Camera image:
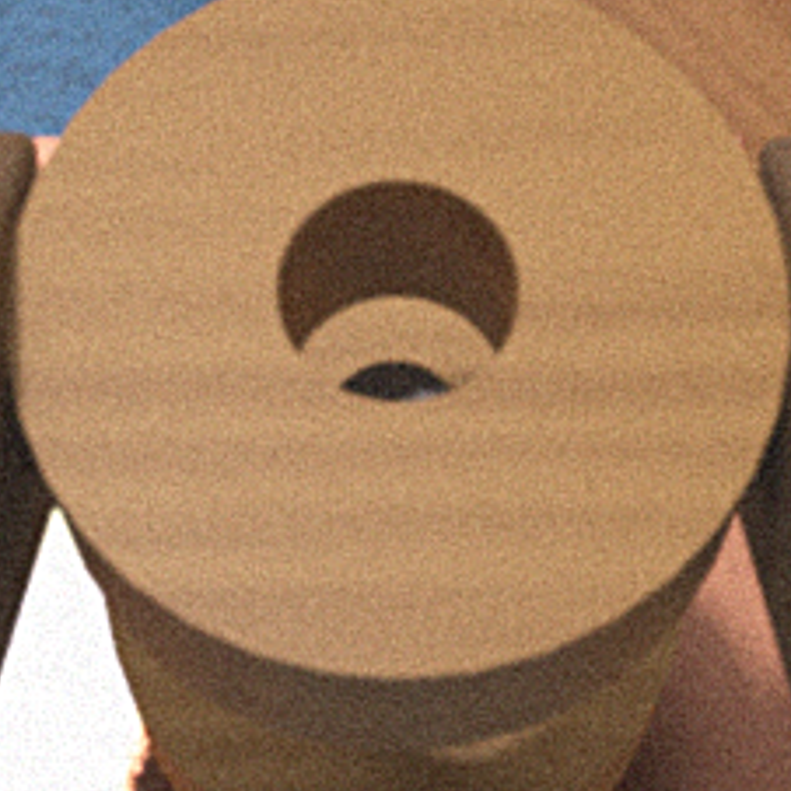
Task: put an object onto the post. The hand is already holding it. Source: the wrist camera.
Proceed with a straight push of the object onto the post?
Yes. It's lined up and straight, so guide it straight on.
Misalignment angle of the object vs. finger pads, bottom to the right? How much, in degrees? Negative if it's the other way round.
0
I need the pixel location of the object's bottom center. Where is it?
[397, 398]
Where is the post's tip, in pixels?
[394, 424]
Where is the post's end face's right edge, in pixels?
[463, 424]
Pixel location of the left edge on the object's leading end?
[47, 396]
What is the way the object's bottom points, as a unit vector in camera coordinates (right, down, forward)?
[0.00, 0.49, 0.87]
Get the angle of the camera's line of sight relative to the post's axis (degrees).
21°
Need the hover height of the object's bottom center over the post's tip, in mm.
3.8 mm
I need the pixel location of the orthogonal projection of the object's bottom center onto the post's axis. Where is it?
[394, 396]
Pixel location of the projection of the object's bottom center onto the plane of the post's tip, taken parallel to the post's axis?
[397, 426]
